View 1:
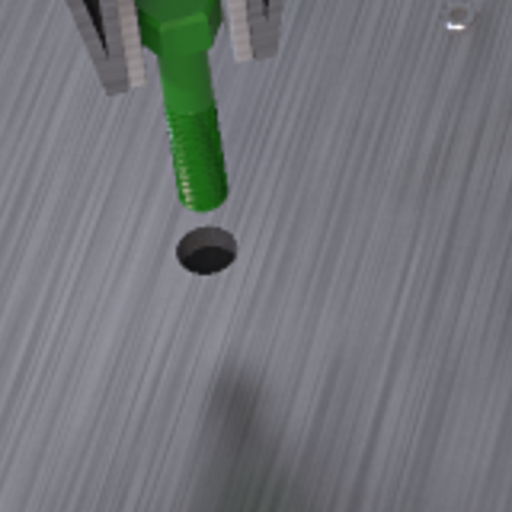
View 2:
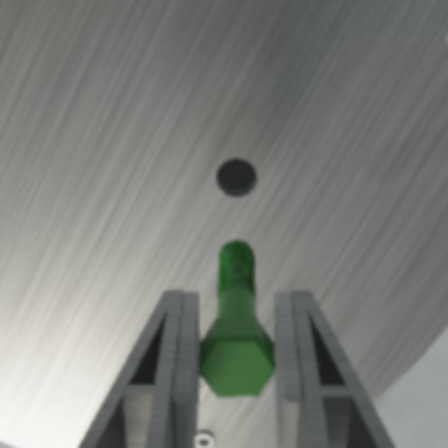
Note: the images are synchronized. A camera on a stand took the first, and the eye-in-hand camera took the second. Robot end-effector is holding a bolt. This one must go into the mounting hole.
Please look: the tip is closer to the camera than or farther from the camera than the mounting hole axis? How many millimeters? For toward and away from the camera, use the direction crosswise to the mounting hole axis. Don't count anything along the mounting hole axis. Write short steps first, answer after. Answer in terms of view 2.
View 2: tip at (236, 255), mounting hole at (236, 177)
View 1: tip at (203, 194), mounting hole at (206, 250)
Let g be the gap along the axis, d the offset away from view 2's camera, and s the offset to the right in view 2
s ≈ -0.2 mm
In view 2 it looks 12.5 mm out along the axis: 0.34 g + 0.94 d = 12.5
In view 1 it looks 6.5 mm out along the axis: 0.63 g - 0.77 d + 0.09 s = 6.5
Solving: g = 18.4 mm, d = 6.6 mm
=> farther, 6.6 mm
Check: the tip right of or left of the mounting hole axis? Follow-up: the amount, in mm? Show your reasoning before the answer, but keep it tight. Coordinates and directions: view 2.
Tip at (236, 255), mounting hole at (236, 177)
Gap along the axis ≈ 18.3 mm
Pushed straight in, it lands at (236, 212)
Its miss has a component of 0.8 px left
Scale that way ≈ 5.55 px/mm
Offset = 0.8 / 5.55 = 0.1 mm
=> left, 0.1 mm
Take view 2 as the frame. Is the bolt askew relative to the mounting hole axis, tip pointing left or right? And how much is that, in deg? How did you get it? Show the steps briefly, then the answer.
Tip at (236, 255)
30 mm back along its center line: (236, 351)
If it were straight, that would be at (236, 351)
The difference has a component of 0.0 px right
At about 7.56 px/mm, that's 0.0 / 7.56 = 0.0 mm
Its back end leans asin(0.0 / 30) = 0° that way
=> 0 degrees
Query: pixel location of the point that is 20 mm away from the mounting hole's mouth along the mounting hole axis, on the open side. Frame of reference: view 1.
(190, 142)
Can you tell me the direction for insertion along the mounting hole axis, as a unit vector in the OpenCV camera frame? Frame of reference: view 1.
[0.12, 0.70, 0.70]
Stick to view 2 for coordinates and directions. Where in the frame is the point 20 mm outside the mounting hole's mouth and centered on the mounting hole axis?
(237, 221)
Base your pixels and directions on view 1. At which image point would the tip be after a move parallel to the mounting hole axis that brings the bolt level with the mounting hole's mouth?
(218, 292)
